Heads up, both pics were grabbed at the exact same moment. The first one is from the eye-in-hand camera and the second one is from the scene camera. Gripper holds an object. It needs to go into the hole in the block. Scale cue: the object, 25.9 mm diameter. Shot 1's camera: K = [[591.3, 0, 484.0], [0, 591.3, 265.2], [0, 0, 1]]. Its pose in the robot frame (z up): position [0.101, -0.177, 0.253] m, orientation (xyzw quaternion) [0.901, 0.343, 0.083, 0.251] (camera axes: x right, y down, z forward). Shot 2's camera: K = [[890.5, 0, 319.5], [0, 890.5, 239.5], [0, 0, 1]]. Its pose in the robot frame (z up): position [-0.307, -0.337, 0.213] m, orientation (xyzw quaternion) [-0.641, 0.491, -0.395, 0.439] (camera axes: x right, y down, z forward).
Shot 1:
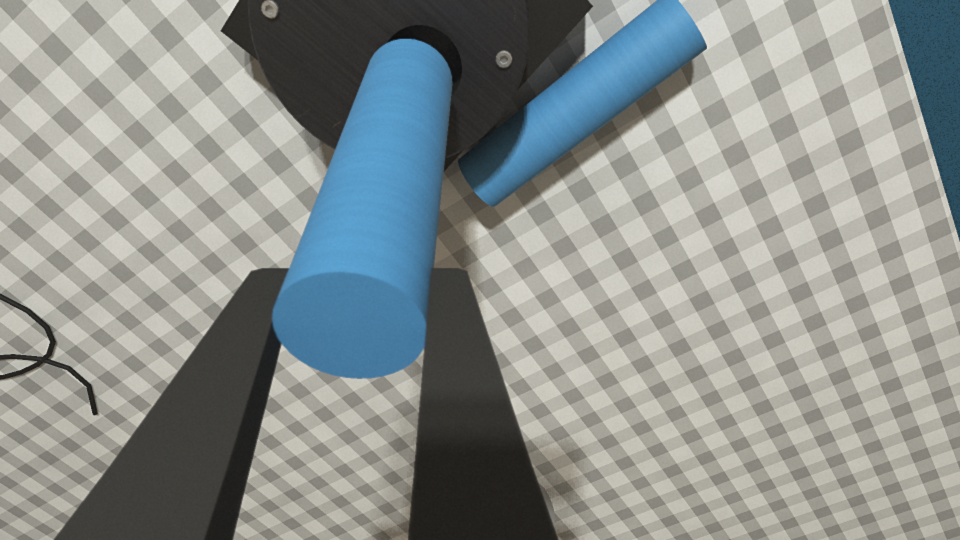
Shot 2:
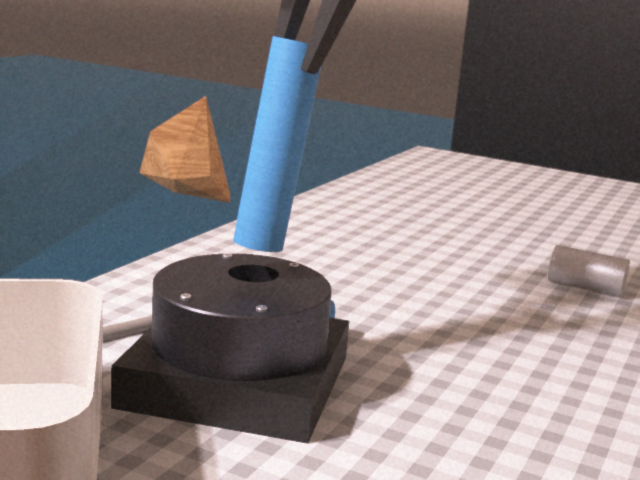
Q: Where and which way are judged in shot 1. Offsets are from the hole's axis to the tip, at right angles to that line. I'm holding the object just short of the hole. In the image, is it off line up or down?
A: down
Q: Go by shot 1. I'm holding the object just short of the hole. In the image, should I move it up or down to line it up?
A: up
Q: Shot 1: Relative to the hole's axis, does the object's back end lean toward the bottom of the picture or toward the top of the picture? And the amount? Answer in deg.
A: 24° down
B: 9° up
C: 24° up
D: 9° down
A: D
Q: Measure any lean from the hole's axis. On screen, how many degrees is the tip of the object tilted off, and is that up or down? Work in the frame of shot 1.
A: 9°, up
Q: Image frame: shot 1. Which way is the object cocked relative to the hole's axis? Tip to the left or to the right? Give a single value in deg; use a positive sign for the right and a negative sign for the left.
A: -1
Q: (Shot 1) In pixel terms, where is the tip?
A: [409, 82]
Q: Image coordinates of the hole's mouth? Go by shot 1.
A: [421, 68]
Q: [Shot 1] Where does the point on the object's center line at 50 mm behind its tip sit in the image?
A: [389, 167]
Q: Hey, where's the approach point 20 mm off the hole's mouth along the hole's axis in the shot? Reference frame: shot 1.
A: [413, 83]
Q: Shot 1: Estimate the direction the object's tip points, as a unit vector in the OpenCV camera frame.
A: [0.00, -0.64, 0.76]
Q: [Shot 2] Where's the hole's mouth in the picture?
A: [253, 273]
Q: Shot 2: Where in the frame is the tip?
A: [258, 244]
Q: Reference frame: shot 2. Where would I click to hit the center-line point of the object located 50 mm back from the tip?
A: [277, 148]
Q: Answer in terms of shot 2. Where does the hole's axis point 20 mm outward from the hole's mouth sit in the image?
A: [255, 236]
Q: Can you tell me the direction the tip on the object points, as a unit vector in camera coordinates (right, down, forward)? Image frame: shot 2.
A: [-0.21, 0.96, 0.20]
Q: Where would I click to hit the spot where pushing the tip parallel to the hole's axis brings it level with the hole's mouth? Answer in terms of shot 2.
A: [256, 274]
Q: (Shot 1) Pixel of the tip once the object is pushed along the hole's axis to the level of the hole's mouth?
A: [416, 70]
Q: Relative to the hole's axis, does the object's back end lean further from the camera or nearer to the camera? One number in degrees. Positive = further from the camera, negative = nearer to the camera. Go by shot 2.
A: 5
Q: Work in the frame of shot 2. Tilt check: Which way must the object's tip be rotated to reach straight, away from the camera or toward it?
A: The tip must be rotated 5° away from the camera.
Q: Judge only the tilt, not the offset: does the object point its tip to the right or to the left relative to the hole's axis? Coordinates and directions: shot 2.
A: Left
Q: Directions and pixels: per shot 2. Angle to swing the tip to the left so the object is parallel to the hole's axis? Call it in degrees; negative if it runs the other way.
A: -8
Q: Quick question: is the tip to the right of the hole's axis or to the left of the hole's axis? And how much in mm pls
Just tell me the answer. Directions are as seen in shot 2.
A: Right, 1 mm
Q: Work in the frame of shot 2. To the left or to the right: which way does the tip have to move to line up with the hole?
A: Left
